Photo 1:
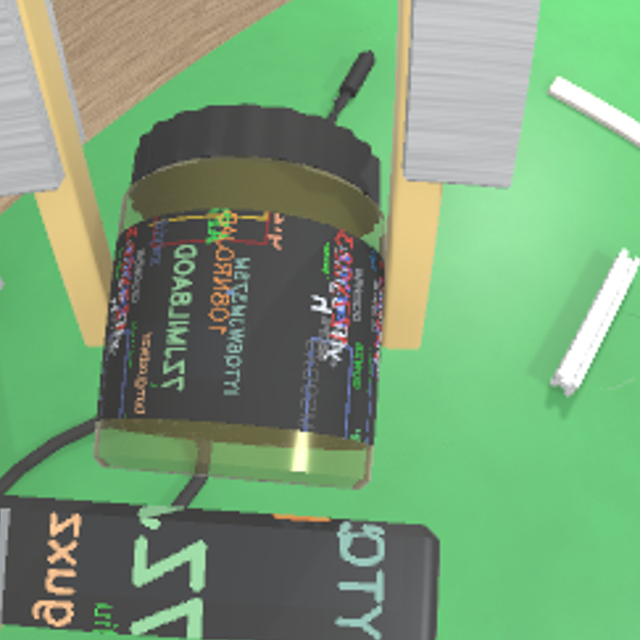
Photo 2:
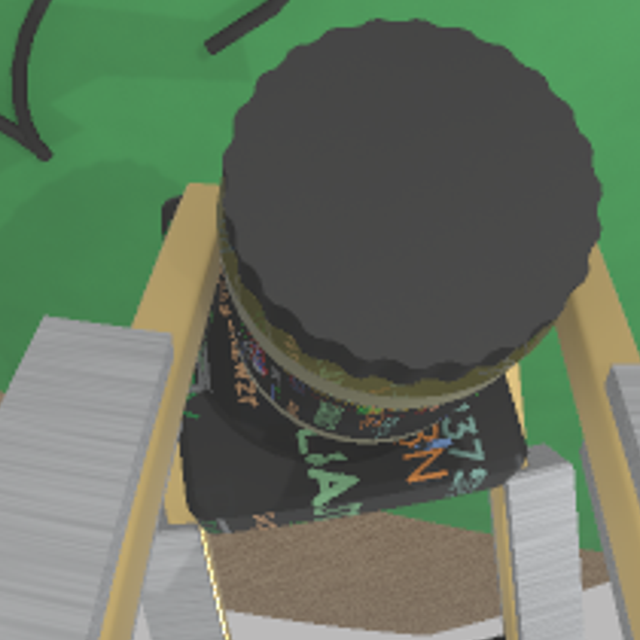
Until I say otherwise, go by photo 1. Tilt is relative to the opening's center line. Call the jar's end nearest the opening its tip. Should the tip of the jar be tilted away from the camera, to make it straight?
No
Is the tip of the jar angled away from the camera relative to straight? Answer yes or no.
yes
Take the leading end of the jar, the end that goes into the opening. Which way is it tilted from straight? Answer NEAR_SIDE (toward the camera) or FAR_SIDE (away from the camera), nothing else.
FAR_SIDE
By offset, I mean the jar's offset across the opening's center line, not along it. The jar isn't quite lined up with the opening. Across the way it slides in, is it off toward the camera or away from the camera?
toward
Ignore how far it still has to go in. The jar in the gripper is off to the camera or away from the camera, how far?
To the camera, 2.7 mm.
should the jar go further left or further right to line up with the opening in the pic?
further left
